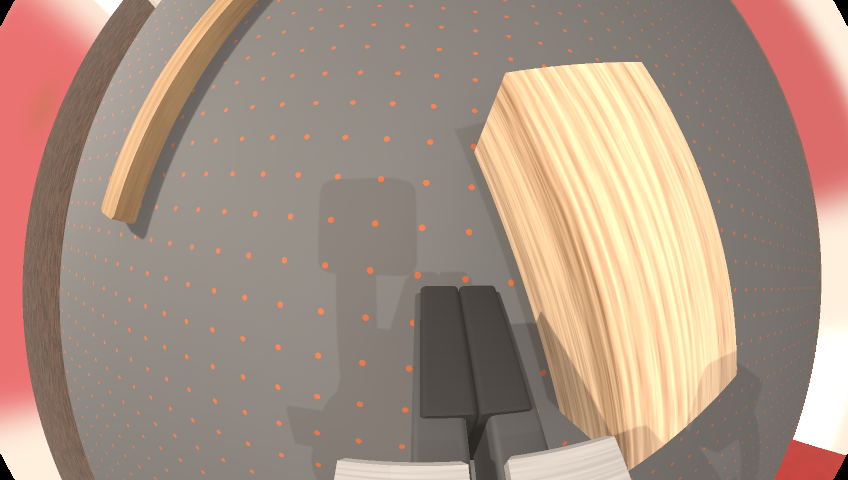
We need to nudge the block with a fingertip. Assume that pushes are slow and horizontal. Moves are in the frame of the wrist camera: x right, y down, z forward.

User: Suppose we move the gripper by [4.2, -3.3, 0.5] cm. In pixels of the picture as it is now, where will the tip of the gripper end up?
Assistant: [577, 213]

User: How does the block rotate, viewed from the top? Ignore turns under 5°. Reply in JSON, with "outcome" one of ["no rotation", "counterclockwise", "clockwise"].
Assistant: {"outcome": "clockwise"}
